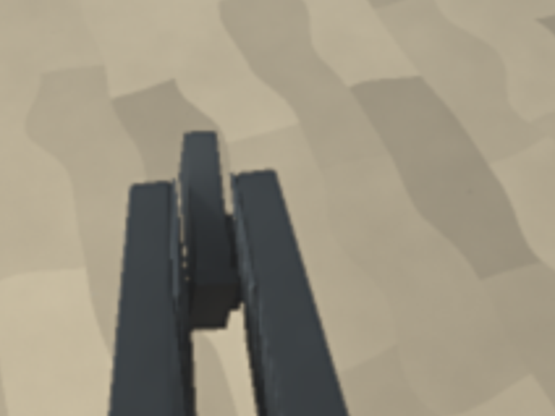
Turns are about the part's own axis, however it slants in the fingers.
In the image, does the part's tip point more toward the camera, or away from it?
away
